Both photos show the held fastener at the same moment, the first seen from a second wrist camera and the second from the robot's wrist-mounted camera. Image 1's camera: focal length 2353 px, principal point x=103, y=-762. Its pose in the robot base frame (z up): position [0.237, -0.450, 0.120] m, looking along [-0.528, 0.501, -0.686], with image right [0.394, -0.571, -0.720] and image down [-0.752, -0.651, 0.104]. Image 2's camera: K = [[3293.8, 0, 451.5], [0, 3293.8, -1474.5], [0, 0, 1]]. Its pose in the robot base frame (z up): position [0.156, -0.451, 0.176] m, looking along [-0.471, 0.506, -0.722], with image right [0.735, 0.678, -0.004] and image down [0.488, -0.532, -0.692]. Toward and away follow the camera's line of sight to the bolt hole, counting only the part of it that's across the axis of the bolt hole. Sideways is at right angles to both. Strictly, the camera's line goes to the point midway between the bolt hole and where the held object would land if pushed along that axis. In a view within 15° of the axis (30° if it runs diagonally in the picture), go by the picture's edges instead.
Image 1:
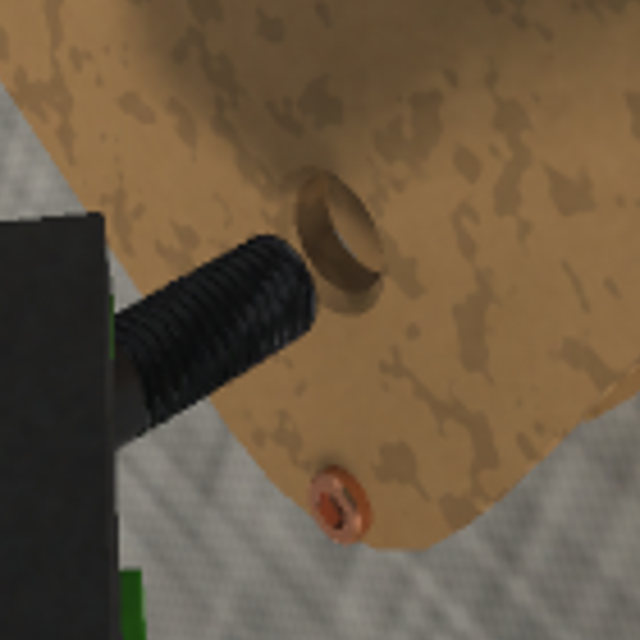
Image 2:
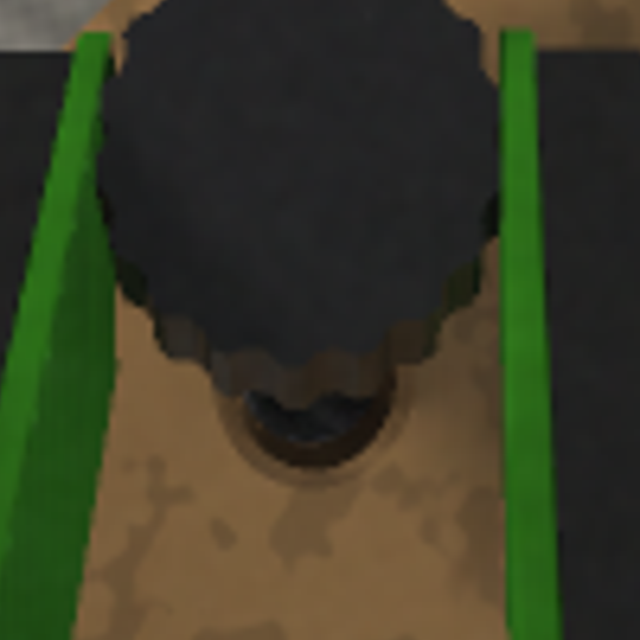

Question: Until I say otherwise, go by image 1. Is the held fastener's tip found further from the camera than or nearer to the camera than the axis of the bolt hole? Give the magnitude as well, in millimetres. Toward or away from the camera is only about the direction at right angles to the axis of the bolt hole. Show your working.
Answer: Image 1: tip at x=281, y=284, bolt hole at x=328, y=240
Image 2: tip at x=309, y=366, bolt hole at x=315, y=373
Let g be the gap along the axis, d the offset away from image 1's camera, and s the offset downward in image 1
s ≈ 0.7 mm
In image 1 it looks 3.5 mm out along the axis: 0.76 g + 0.65 d = 3.5
In image 2 it looks 0.3 mm out along the axis: 0.25 g + 0.87 d - 0.43 s = 0.3
Solving: g = 5.3 mm, d = -0.8 mm
=> Nearer, 0.8 mm
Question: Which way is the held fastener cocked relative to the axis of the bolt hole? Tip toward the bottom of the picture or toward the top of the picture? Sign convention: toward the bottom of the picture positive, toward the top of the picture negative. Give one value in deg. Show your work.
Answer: Tip at x=281, y=284
10 mm back along its center line: x=159, y=355
If it were straight, that would be at x=158, y=359
The difference has a component of 2.4 px toward the top of the picture
At about 20.11 px/mm, that's 2.4 / 20.11 = 0.1 mm
Its rear end leans asin(0.1 / 10) = 1° that way, so its tip points toward the bottom of the picture
=> +1
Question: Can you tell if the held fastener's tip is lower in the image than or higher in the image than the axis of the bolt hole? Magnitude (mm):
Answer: Lower, 0.7 mm
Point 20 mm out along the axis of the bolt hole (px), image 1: x=82, y=389
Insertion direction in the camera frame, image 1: [0.72, -0.10, 0.69]
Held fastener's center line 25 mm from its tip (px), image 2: x=301, y=175
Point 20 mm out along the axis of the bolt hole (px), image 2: x=297, y=223
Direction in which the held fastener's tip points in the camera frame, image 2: [-0.02, 0.68, 0.73]
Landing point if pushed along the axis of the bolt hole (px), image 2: x=313, y=403
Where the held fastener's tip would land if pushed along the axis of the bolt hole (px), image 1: x=342, y=246
